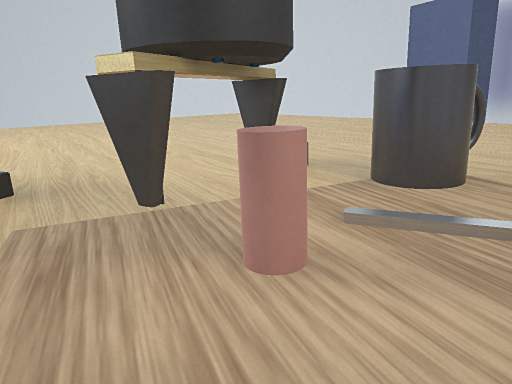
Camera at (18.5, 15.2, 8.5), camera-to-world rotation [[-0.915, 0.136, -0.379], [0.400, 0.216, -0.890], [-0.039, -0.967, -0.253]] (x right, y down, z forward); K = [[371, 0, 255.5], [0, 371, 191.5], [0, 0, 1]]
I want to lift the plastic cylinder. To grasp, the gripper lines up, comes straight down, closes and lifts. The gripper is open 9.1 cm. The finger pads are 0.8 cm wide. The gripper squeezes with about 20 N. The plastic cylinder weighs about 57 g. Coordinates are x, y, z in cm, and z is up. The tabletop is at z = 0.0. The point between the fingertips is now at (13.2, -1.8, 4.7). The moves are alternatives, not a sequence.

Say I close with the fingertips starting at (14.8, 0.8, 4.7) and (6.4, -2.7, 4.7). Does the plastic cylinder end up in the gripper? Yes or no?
Yes

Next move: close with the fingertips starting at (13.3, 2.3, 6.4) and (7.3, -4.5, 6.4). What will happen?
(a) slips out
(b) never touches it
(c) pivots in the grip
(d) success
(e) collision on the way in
d

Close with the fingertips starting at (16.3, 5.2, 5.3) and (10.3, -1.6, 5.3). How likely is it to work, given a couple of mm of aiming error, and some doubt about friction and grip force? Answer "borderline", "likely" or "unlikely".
unlikely
